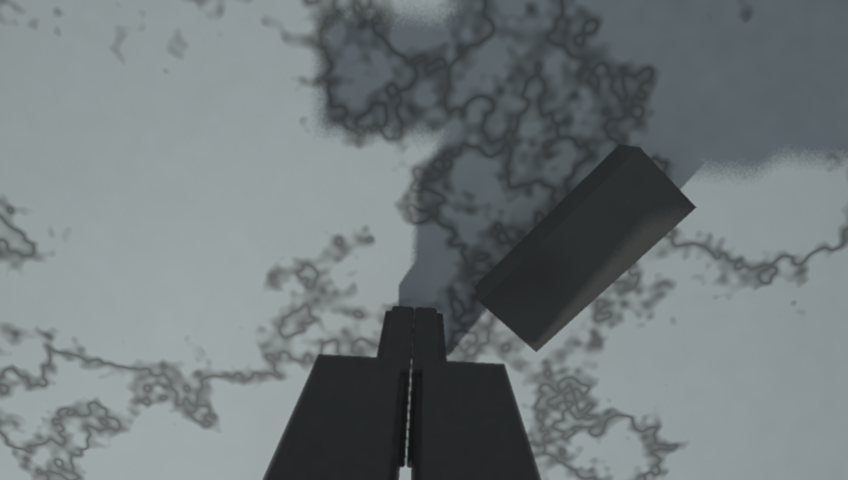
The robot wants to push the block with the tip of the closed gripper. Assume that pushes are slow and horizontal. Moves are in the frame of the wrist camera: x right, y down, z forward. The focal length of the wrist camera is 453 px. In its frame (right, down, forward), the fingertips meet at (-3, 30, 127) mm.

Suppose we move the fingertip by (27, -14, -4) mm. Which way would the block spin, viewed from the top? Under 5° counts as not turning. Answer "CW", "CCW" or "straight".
straight

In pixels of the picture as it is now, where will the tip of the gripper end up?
(512, 298)

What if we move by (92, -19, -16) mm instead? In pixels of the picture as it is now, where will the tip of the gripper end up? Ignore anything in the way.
(784, 284)
